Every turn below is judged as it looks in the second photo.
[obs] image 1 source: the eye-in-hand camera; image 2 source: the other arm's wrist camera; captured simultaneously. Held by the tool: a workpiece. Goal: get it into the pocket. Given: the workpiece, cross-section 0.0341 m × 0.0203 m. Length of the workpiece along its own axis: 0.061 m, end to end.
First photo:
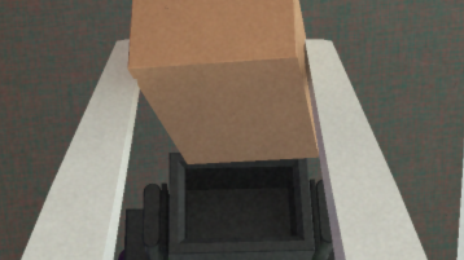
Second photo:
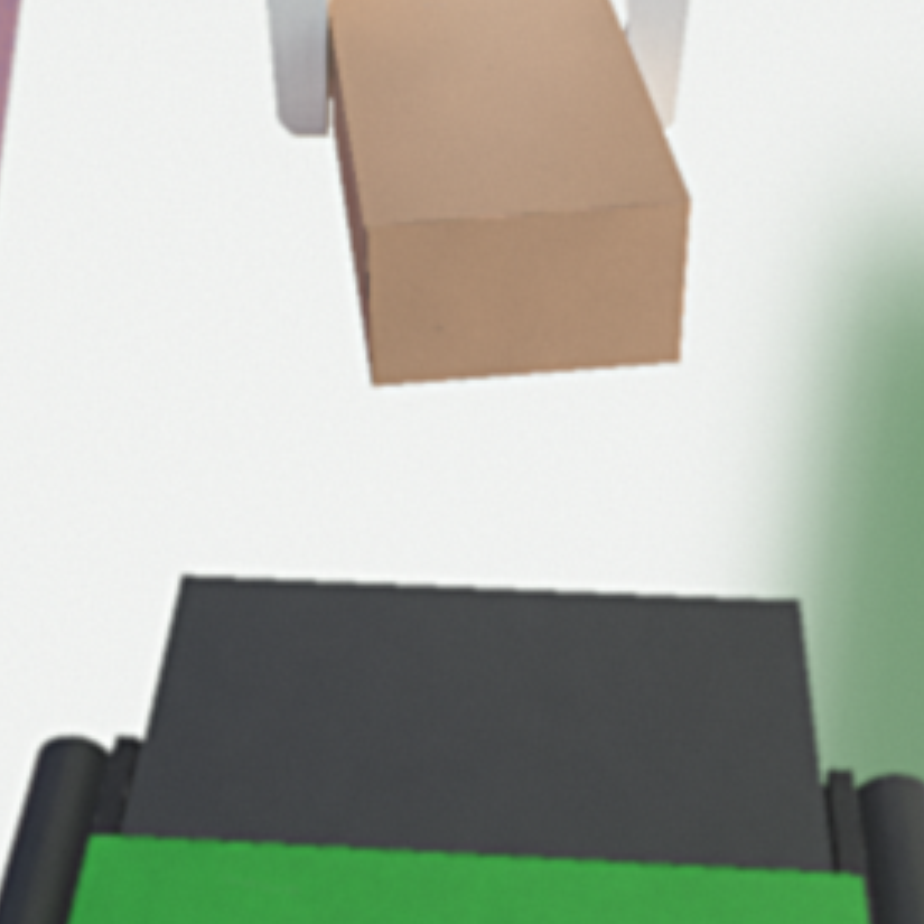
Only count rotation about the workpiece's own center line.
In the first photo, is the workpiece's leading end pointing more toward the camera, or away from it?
Away
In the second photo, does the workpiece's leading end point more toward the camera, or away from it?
Toward
